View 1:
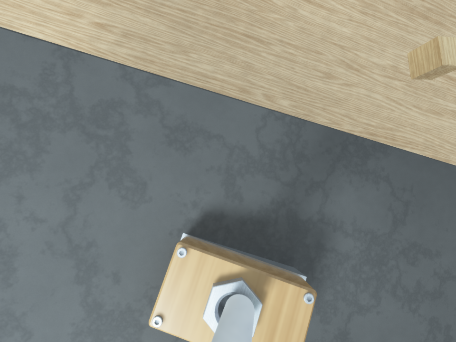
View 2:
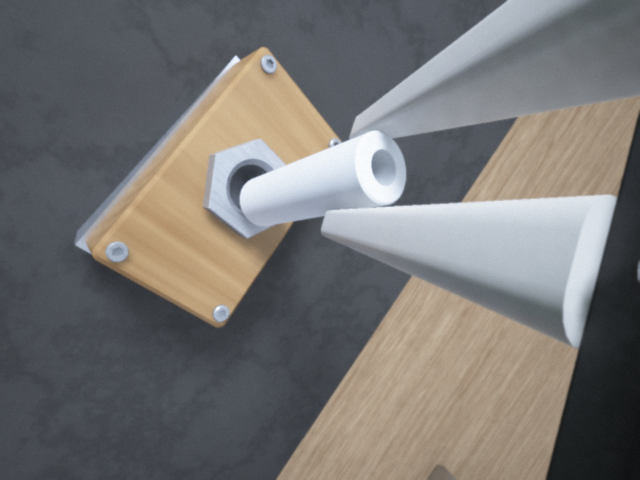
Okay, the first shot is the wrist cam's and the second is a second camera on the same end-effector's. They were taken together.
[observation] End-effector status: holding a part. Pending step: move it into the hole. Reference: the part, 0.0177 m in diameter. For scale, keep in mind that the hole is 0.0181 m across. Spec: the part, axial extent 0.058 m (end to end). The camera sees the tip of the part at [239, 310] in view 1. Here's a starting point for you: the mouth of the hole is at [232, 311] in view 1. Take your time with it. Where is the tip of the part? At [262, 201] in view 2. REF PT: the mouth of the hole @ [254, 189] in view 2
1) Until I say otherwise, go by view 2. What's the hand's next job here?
Tilt the part's tail end 11 degrees toward the bottom of the picture, pivoting on its leading end. Move the part 4.4 mm toward the top of the picture and 1.4 mm to the near side. Then slide it straight in.
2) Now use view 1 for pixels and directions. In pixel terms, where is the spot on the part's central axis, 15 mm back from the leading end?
[236, 324]
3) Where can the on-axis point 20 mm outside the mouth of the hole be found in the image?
[234, 330]
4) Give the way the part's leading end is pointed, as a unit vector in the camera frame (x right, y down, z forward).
[0.18, 0.12, 0.98]
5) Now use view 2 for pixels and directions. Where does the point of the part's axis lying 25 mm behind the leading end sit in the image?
[302, 190]
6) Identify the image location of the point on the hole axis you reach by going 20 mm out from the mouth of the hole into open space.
[282, 190]
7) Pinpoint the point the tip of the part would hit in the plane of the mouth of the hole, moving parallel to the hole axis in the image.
[257, 201]
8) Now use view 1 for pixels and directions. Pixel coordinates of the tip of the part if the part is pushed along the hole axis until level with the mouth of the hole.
[239, 307]
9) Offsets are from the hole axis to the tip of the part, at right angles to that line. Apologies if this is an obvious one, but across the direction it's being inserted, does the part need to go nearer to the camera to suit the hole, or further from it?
further
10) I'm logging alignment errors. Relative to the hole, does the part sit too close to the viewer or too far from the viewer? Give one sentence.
It sits too close to the viewer.
